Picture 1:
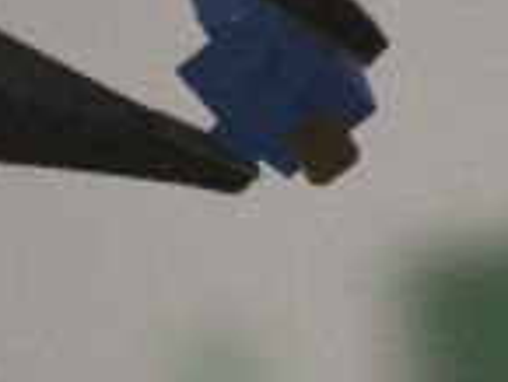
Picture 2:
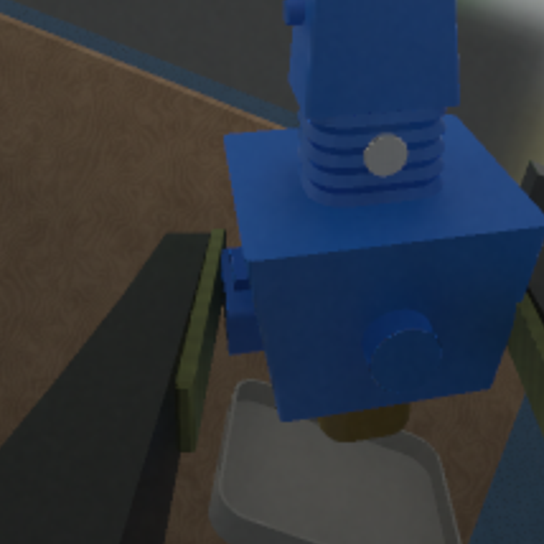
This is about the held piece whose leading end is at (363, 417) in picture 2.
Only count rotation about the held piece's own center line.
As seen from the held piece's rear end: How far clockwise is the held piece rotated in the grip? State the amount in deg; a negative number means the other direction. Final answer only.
-11
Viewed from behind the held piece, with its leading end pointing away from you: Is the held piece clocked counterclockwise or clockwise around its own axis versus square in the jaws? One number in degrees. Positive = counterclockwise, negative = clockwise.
+11
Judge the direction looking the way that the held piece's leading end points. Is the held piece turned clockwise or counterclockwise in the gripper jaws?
Counterclockwise
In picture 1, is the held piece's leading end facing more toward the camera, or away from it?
Toward
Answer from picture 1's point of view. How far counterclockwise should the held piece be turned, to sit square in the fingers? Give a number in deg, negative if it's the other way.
+11
